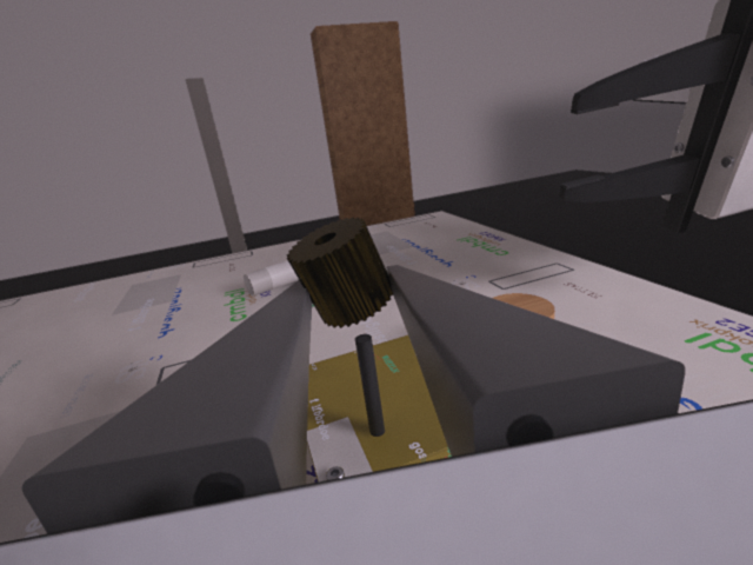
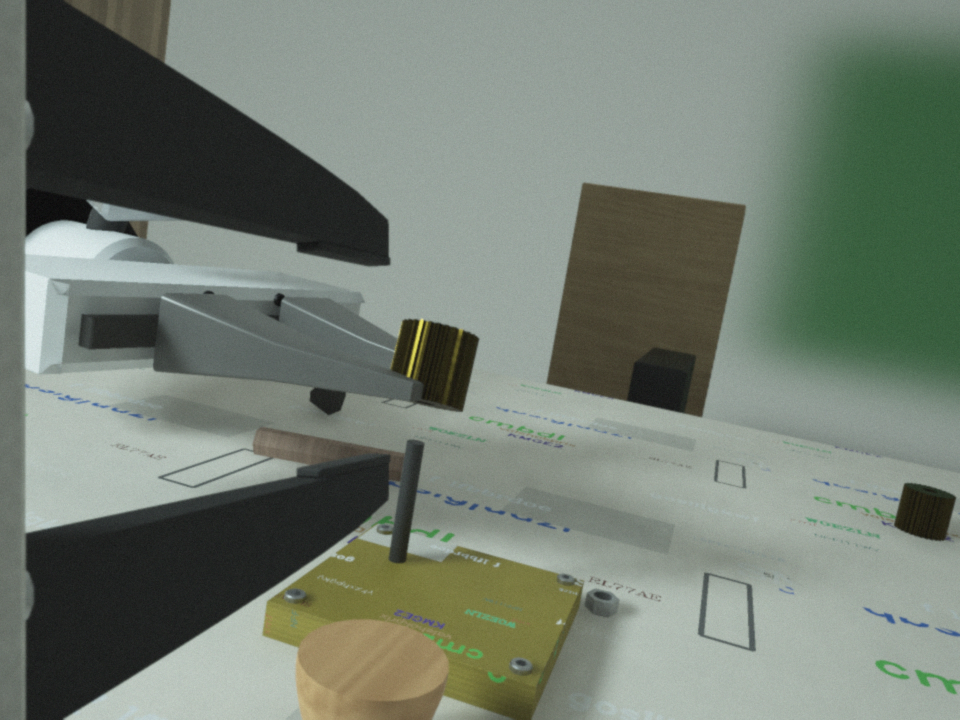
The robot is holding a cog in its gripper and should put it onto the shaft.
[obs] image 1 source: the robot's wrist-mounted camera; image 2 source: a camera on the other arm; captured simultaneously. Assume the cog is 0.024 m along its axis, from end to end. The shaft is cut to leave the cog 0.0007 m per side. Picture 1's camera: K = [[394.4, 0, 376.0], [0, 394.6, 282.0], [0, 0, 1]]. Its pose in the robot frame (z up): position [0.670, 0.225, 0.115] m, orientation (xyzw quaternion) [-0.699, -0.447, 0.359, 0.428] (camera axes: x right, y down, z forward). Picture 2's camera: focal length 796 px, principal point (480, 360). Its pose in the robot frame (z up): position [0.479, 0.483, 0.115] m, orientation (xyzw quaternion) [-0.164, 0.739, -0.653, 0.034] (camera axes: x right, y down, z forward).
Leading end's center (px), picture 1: (357, 301)
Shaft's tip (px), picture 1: (363, 338)
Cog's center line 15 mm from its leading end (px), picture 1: (337, 263)
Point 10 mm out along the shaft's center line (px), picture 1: (359, 311)
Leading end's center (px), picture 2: (423, 402)
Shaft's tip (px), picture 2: (415, 442)
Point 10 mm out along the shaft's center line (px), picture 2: (420, 411)
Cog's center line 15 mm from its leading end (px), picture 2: (434, 356)
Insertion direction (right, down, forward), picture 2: [-0.16, 0.98, 0.14]
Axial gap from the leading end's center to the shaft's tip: 13.0 mm
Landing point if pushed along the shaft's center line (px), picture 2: (417, 442)
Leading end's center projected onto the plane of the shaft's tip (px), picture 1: (362, 337)
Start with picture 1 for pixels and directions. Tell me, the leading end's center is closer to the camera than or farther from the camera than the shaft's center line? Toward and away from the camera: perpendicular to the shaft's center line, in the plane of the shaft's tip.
Farther
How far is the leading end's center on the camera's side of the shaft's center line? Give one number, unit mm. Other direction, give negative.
-0.7
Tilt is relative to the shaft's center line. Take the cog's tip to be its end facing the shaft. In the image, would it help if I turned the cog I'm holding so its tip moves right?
No
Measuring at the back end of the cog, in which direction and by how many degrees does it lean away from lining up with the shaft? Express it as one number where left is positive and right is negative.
+16°
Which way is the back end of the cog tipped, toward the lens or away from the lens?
Toward the lens
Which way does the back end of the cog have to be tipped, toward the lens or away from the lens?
Away from the lens
